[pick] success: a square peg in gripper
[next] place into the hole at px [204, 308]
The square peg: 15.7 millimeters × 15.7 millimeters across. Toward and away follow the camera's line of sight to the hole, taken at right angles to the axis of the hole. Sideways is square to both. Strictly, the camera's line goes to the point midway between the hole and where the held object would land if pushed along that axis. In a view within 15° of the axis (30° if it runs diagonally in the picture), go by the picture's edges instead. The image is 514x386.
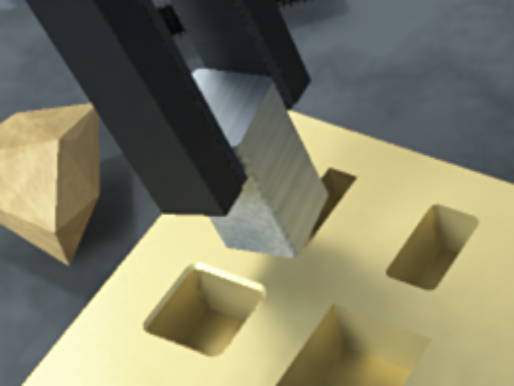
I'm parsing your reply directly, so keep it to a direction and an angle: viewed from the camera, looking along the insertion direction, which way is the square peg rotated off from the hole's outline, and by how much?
counterclockwise 8°
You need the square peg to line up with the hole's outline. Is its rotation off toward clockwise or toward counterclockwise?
It's off toward counterclockwise.
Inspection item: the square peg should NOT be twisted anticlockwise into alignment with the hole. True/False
True
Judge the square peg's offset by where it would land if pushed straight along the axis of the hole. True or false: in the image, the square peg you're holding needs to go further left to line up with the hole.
True
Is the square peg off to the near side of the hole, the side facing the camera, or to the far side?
far
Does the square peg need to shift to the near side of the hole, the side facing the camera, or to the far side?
near
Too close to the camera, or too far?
Too far.
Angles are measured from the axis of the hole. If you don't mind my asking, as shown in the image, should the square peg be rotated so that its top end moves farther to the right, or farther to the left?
Its top end should move 8° farther to the right.
